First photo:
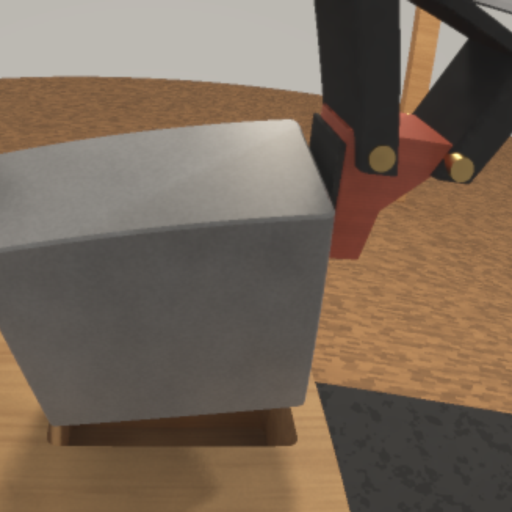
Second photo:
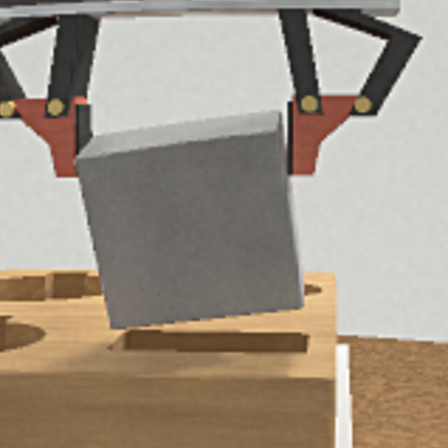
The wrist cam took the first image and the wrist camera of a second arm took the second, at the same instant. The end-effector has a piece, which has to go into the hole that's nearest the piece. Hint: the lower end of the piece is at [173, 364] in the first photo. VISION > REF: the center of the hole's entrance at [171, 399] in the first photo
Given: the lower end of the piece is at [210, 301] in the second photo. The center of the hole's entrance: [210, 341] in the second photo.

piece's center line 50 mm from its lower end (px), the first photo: [145, 195]
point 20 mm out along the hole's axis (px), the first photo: [174, 337]
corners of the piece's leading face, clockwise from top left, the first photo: [60, 329], [284, 308], [303, 405], [51, 425]
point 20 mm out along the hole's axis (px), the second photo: [210, 278]
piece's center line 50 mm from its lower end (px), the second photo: [183, 147]
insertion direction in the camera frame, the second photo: [0.01, 0.95, 0.31]
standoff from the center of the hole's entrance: 12.9 mm
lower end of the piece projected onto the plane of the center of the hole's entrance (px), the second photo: [210, 341]
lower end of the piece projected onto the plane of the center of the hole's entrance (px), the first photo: [171, 402]
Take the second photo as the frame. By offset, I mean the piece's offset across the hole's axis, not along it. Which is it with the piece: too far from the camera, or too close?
Too close to the camera, 1.2 mm.
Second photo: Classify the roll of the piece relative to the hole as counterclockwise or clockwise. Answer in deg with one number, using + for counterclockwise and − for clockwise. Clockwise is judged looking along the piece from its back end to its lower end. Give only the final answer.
0
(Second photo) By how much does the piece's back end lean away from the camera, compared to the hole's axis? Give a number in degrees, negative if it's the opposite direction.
-12
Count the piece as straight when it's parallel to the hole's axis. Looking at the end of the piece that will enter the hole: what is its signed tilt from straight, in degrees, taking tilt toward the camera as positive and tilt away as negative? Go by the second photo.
-12°
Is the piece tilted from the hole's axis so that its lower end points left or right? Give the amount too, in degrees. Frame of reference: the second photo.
right, 9°
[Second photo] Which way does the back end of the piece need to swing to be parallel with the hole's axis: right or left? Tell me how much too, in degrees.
right, 9°
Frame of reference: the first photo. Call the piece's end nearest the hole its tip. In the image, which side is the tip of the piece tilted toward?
Right
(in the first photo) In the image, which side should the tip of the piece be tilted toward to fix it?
Left
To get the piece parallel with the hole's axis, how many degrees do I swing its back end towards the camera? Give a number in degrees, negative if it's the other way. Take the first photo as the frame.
-13
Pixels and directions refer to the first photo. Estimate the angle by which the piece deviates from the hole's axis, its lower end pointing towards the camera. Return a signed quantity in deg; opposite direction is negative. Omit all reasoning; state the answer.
-13
